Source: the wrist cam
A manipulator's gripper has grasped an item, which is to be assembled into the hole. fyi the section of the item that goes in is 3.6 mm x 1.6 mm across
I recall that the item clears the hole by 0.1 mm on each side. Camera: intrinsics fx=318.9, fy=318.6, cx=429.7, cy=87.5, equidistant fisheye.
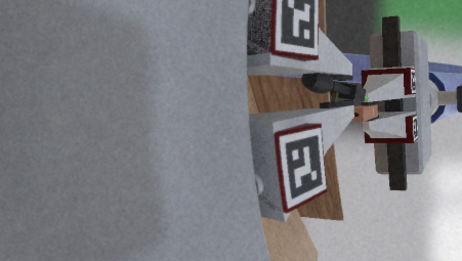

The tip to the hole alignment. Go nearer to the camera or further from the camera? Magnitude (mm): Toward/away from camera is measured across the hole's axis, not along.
Further, 6.9 mm

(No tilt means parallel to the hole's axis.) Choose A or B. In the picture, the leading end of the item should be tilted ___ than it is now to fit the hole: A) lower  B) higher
B

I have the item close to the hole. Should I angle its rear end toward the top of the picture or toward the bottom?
Bottom

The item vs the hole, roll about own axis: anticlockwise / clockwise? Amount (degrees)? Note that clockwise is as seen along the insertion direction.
Hard to tell from this view: somewhere between 28 degrees clockwise and 5 degrees anticlockwise. A closer look or another angle would help.

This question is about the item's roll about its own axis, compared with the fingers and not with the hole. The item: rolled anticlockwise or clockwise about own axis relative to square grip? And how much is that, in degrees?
Unclear from this view: probably between 31 degrees clockwise and 2 degrees anticlockwise. I'd look again from closer, or from another side.

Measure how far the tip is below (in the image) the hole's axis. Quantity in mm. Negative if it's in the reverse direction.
-6.3

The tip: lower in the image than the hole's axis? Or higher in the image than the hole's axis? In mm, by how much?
Higher, 6.3 mm

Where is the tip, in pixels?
(365, 98)

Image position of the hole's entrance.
(354, 114)

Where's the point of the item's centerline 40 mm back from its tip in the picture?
(323, 83)

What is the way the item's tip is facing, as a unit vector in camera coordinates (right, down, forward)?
[0.15, 0.15, 0.98]

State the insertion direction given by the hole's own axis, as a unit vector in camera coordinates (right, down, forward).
[0.12, -0.01, 0.99]

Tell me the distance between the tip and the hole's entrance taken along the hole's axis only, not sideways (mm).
1.0 mm

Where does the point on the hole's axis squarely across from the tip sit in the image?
(354, 115)

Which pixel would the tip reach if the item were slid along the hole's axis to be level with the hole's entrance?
(366, 98)
